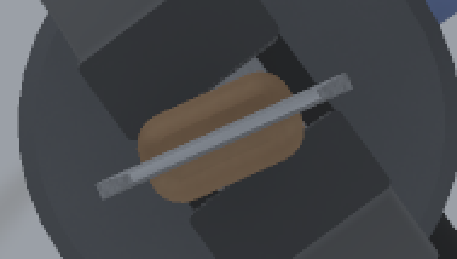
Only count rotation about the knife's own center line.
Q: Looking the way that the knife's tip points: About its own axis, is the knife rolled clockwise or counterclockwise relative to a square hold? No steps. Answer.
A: Counterclockwise
